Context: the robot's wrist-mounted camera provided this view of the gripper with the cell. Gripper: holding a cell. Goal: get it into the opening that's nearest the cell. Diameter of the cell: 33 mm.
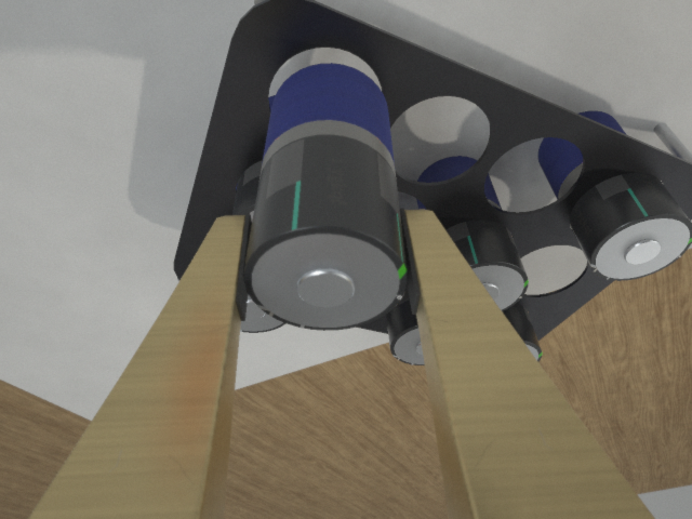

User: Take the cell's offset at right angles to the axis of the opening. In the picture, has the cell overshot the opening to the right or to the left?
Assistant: It has overshot to the right.

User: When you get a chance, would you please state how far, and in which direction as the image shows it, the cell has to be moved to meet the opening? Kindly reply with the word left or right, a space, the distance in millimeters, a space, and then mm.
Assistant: left 1 mm

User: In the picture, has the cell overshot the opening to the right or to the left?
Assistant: It has overshot to the right.

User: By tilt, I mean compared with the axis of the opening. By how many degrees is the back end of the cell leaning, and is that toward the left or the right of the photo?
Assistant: 2°, toward the left.

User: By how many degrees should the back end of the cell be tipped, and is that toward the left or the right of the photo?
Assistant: 2°, toward the right.

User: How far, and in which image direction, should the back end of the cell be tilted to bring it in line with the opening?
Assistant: 2° to the right
